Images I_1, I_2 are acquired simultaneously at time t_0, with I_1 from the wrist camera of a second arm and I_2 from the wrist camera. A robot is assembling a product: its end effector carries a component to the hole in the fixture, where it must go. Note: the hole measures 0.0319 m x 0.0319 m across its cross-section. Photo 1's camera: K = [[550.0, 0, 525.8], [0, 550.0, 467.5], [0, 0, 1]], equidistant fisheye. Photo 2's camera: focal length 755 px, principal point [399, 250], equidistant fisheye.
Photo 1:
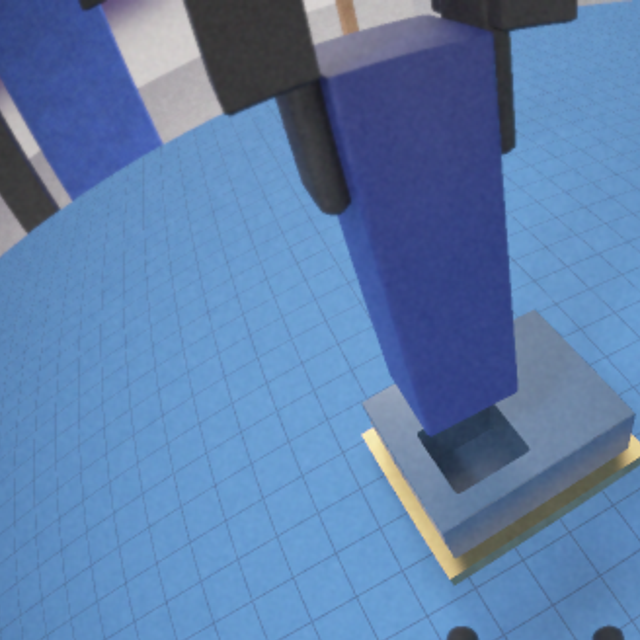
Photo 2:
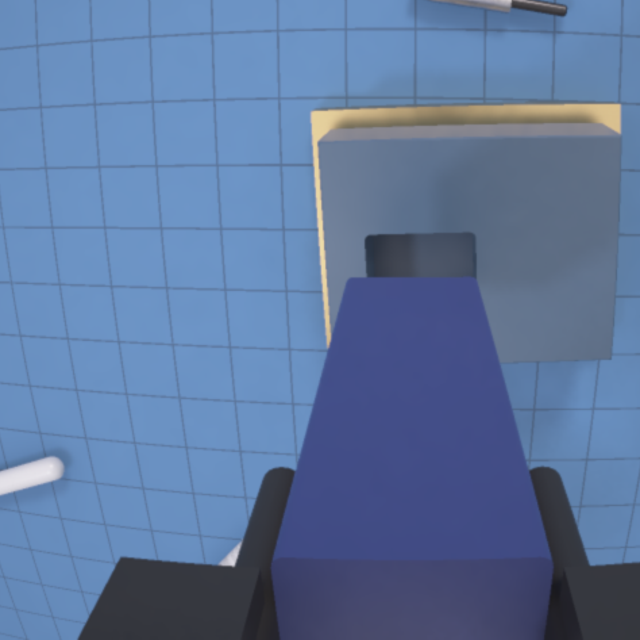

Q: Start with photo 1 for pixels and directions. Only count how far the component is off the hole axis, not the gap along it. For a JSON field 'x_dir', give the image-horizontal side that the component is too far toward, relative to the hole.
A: left
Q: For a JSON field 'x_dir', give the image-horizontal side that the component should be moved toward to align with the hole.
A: right
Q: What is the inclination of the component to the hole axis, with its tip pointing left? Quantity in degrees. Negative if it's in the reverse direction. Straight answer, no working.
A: 1
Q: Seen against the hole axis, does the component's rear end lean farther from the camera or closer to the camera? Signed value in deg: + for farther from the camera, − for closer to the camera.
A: 2
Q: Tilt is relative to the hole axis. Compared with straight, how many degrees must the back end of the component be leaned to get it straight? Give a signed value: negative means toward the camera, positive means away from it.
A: -2°
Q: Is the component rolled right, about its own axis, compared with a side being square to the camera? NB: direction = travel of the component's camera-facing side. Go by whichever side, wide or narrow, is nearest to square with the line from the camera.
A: yes
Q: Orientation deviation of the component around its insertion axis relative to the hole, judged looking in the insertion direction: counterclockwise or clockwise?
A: clockwise
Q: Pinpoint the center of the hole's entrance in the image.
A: [472, 441]
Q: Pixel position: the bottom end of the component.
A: [451, 380]
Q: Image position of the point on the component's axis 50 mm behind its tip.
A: [424, 252]
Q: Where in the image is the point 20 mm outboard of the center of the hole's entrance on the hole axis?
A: [464, 411]
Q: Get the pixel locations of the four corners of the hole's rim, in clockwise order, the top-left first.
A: [415, 433], [485, 392], [531, 450], [457, 495]
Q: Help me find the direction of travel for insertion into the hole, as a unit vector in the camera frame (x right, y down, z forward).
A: [0.05, 0.47, 0.88]
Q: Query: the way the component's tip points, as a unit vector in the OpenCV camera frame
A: [0.03, 0.51, 0.86]
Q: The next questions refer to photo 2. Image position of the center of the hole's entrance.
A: [421, 286]
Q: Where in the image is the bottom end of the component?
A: [412, 338]
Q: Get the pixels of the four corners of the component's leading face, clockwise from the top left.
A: [345, 277], [477, 276], [474, 396], [349, 396]
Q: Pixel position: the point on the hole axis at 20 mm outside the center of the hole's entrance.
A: [419, 311]
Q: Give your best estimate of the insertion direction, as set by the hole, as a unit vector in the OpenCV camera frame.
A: [0.05, -0.29, 0.96]
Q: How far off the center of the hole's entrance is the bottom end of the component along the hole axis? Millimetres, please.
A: 38.5 mm
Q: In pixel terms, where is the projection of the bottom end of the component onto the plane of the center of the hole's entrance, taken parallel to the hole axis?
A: [416, 286]
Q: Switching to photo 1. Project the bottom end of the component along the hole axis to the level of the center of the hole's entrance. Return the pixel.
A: [468, 443]
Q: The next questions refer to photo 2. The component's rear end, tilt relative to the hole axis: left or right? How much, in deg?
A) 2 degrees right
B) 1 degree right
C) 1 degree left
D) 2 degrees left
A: A
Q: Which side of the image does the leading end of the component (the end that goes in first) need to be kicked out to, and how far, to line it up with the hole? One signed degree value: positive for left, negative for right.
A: -2°
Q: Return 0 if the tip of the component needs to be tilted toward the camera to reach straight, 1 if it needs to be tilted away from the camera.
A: 0
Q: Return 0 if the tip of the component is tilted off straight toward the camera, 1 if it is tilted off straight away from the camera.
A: 1
